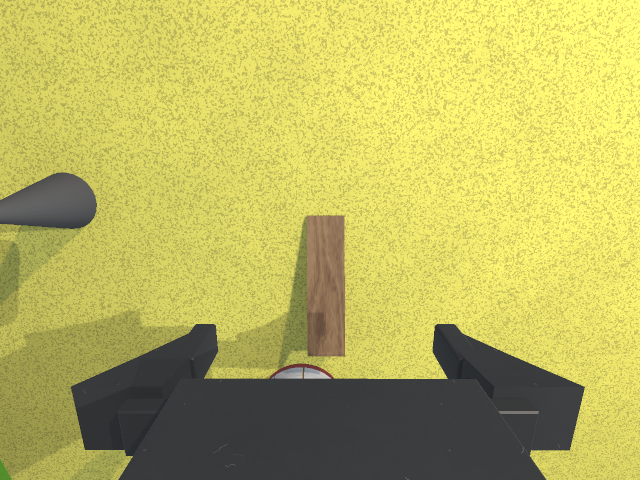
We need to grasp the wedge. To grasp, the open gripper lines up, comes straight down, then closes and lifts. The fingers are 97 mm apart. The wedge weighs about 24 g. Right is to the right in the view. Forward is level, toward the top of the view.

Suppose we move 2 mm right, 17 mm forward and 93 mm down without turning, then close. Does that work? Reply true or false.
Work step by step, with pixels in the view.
Open fingertips: (258, 246) and (394, 246)
Their height above the table: 7 mm
Way in: clear.
The fingers overlap it by 4 mm from their tips.
Width at the pads: 26 mm
Once gripped, the pads press on it head-on.
Weight: about 24 g
Center of mass: (325, 299), 40 mm horizontally from the middle of where it's gripped
The pads can hold that.
Answer: true

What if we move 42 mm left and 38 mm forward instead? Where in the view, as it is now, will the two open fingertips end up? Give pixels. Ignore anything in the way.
(111, 257) and (342, 257)

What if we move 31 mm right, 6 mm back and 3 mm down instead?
(288, 346) and (497, 346)
